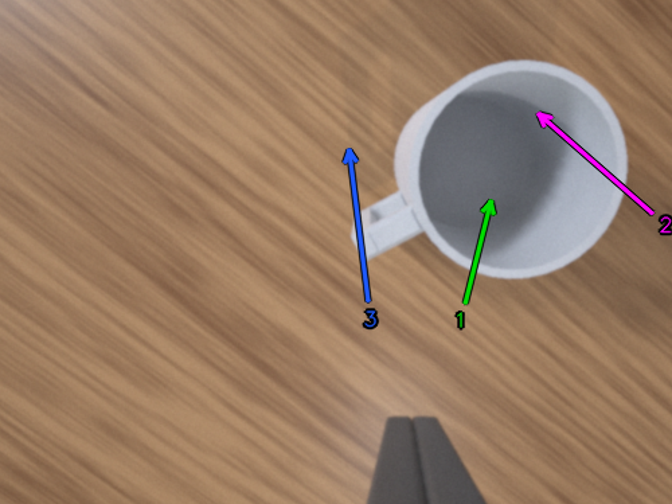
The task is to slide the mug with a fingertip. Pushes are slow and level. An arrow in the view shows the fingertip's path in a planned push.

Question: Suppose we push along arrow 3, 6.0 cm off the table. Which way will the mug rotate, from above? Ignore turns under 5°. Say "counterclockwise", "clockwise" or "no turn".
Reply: clockwise
